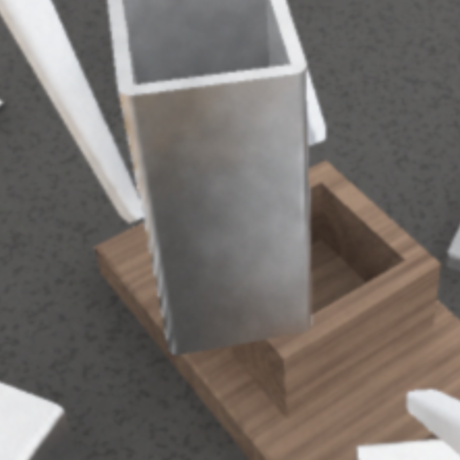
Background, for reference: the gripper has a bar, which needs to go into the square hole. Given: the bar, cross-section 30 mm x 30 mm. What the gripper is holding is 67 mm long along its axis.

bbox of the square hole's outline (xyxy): [209, 182, 405, 328]
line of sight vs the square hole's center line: 42.3°

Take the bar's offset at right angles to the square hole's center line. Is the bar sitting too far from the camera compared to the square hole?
No

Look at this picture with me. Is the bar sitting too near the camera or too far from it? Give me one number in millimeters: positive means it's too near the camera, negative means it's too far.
+9.8 mm
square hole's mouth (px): (306, 250)
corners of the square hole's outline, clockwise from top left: (209, 240), (321, 182), (405, 260), (290, 328)
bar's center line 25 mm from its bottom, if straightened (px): (223, 207)

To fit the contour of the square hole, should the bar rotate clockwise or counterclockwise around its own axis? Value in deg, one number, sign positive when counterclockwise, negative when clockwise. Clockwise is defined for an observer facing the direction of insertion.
24.6

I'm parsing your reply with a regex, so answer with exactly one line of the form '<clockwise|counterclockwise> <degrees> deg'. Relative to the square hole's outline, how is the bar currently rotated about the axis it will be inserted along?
clockwise 24.6 deg

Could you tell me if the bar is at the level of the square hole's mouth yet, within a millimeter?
yes

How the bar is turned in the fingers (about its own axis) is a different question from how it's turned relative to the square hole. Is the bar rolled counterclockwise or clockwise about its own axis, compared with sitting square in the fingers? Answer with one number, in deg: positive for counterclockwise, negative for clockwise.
-24.6
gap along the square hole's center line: 0.2 mm

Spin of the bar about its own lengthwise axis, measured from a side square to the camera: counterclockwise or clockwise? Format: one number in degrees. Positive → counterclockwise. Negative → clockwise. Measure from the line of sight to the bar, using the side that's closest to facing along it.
3.7
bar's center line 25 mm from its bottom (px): (223, 207)
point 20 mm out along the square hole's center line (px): (304, 186)
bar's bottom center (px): (232, 288)
